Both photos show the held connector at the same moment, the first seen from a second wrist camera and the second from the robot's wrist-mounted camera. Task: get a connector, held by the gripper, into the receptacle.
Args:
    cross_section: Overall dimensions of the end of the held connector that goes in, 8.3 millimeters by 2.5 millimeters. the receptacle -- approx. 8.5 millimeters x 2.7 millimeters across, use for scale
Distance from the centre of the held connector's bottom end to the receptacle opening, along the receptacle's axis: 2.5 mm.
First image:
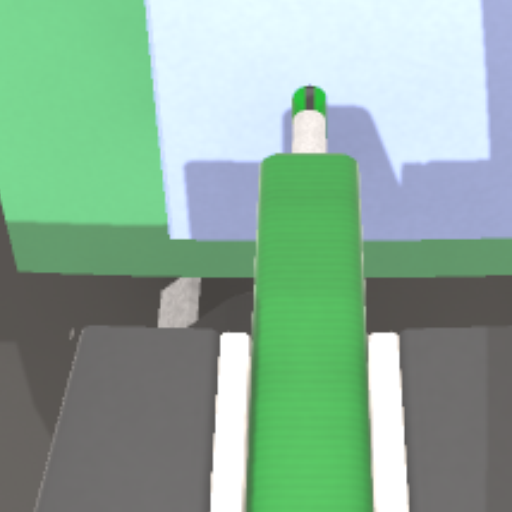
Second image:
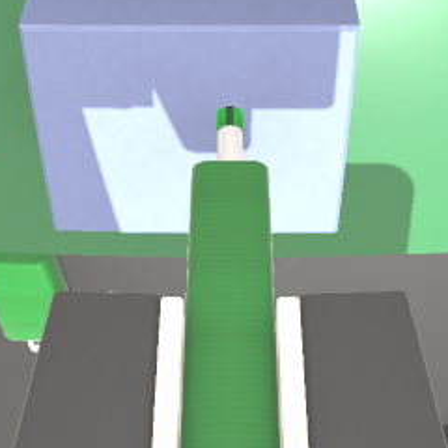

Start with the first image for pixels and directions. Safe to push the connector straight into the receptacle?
Yes. It's lined up and straight, so slide it straight in.
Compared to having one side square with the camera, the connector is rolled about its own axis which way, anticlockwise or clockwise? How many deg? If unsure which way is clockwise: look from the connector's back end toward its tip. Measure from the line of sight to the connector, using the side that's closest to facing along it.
0.0 deg
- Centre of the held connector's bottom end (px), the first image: (309, 147)
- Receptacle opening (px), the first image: (309, 126)
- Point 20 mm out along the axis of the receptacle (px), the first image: (309, 323)
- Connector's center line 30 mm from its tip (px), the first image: (309, 480)
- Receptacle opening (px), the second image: (229, 137)
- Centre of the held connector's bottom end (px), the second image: (230, 154)
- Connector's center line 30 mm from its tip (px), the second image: (230, 417)
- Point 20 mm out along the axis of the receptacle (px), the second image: (229, 293)
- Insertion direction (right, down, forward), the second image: [0.00, -0.55, 0.83]
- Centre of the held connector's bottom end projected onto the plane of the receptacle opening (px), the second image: (230, 137)
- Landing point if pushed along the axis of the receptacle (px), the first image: (309, 126)
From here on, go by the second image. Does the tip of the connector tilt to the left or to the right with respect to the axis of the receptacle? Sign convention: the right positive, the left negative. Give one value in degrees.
0.0
